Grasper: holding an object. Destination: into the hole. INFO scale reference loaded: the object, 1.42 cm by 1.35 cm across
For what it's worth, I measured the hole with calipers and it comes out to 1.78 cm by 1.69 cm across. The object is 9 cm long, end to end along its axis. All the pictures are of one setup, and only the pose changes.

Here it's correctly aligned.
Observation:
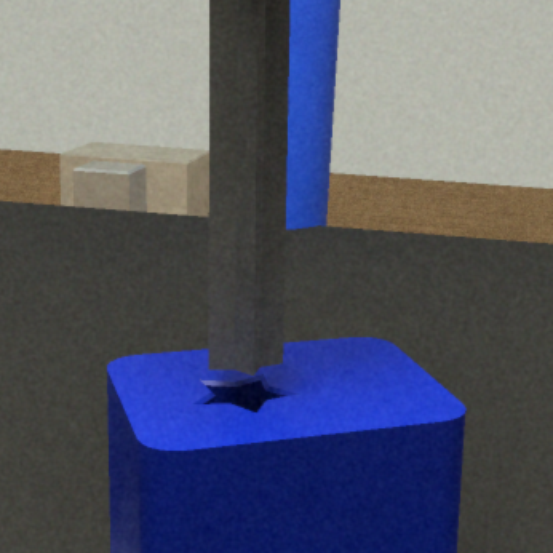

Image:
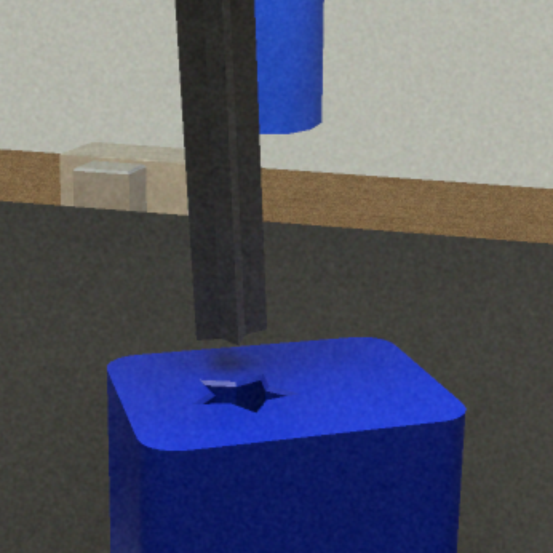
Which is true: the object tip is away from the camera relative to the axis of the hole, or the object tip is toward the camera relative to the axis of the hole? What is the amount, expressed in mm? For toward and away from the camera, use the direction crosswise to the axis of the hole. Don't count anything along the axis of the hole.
away, 14.5 mm
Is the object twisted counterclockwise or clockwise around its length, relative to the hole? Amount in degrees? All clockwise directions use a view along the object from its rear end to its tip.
0°
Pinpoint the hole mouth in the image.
(242, 392)
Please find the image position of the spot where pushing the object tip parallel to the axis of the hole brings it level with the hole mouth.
(228, 366)
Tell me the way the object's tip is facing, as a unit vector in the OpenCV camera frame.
[-0.01, 0.92, 0.39]
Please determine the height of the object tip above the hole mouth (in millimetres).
7.7 mm
